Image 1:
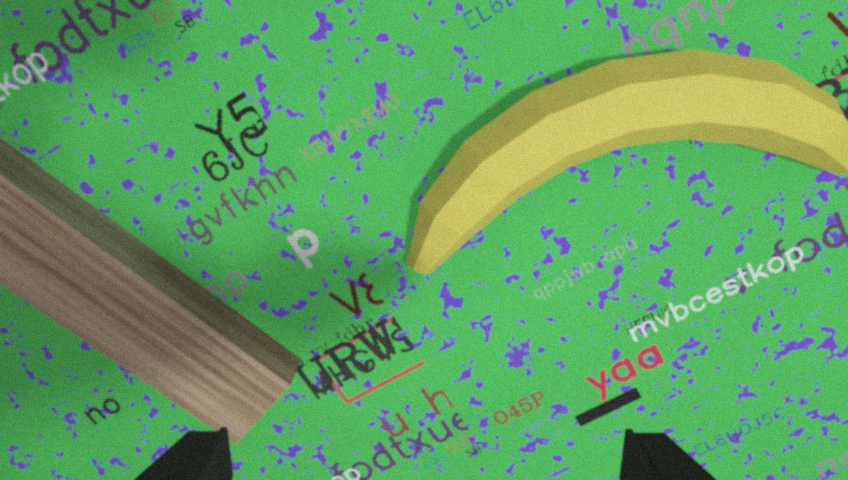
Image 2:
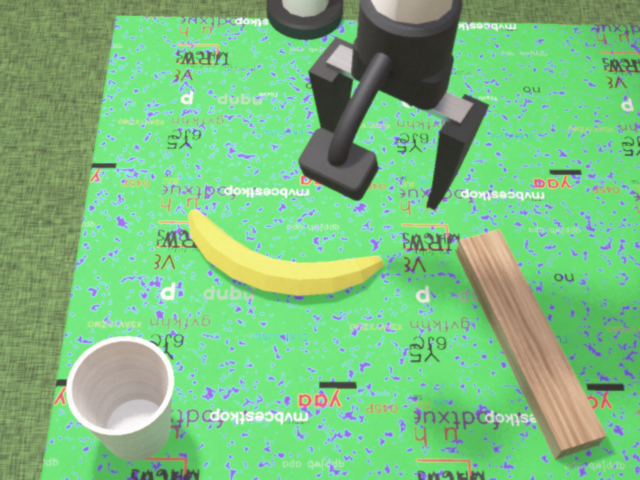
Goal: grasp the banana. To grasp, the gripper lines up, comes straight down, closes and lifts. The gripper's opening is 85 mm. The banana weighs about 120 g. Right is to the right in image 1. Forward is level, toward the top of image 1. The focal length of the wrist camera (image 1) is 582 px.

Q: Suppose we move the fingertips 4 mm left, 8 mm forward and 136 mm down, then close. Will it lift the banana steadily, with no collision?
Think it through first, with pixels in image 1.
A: Open fingertips: (319, 231) and (515, 232)
Their height above the table: 13 mm
Way in: clear.
The fingers overlap it by 12 mm from their tips.
They meet a corner or a slope.
That's too steep for friction to hold.
Answer: No.
